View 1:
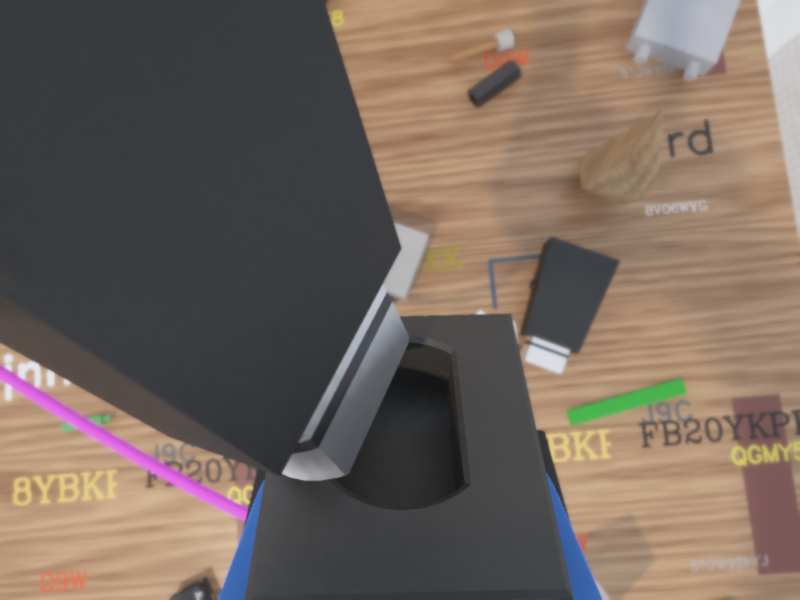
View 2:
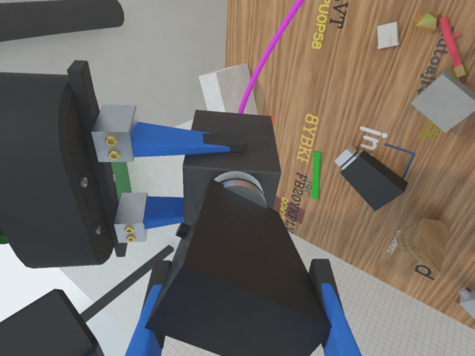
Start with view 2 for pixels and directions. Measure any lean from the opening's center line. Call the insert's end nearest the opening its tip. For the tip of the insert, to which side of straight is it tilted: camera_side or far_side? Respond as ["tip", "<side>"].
["tip", "far_side"]

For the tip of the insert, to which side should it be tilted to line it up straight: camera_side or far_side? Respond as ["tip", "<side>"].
["tip", "camera_side"]

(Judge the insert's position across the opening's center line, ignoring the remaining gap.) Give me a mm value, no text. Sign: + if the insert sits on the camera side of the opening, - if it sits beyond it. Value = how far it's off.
10

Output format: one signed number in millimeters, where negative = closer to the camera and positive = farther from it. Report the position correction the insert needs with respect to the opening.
10

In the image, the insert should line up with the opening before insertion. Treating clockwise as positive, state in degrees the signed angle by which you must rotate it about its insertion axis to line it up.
-24°
